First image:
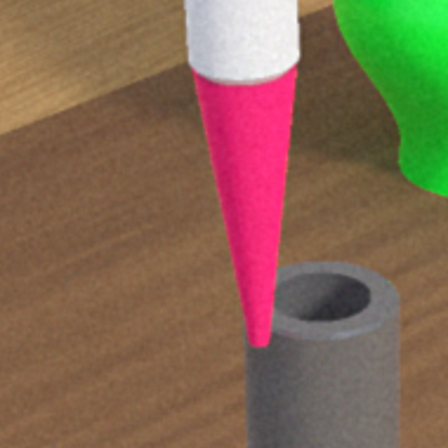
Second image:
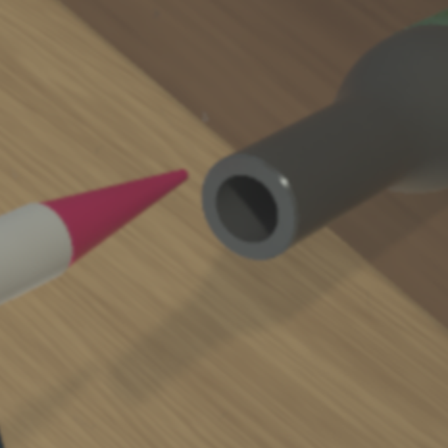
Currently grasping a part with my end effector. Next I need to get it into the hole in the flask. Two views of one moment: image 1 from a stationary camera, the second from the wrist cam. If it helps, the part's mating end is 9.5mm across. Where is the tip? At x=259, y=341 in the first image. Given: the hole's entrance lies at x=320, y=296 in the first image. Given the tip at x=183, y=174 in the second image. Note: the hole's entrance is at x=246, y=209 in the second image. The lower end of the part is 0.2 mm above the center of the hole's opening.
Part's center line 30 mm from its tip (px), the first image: x=243, y=54
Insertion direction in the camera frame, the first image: [0.03, 0.84, 0.54]
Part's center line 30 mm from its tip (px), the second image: x=41, y=240
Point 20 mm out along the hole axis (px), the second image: x=155, y=260
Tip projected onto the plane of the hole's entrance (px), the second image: x=184, y=174
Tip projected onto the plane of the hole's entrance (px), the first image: x=259, y=343

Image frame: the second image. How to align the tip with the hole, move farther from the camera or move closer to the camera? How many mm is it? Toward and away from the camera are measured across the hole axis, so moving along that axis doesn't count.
Closer, 7 mm

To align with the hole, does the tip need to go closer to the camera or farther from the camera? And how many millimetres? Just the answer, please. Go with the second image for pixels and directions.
Closer, 7 mm

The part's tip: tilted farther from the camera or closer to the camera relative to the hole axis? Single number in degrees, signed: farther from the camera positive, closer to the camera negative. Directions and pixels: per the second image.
1.4

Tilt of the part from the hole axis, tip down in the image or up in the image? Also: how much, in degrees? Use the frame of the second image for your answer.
Down, 1.1 degrees
